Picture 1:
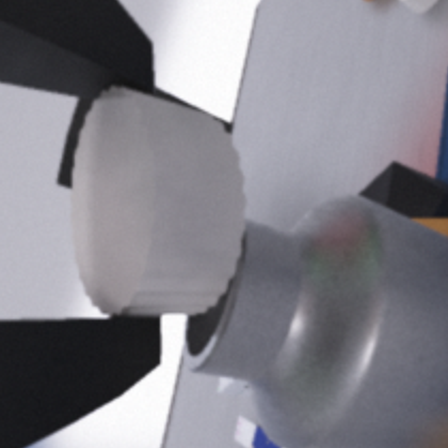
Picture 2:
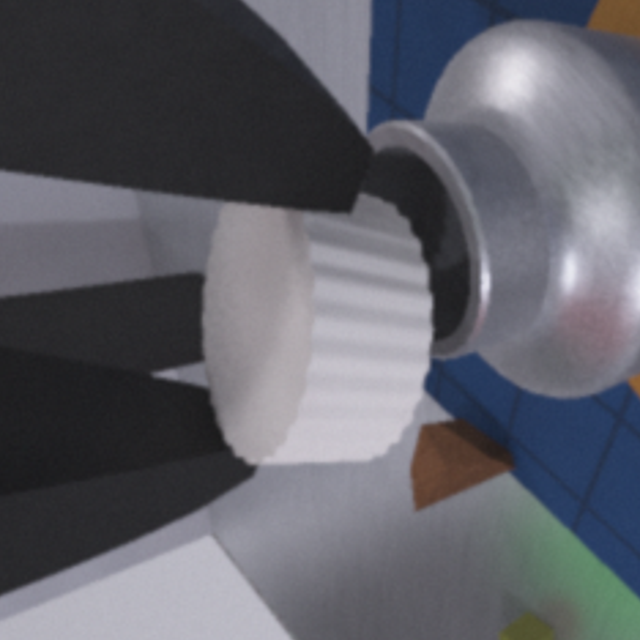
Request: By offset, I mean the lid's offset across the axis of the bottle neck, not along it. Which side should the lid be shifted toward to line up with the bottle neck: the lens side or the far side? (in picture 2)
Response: the lens side
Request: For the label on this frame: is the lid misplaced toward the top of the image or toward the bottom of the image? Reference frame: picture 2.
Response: Bottom
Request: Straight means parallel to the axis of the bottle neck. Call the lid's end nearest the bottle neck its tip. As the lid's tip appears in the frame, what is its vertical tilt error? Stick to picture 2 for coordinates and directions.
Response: Tip tilted down
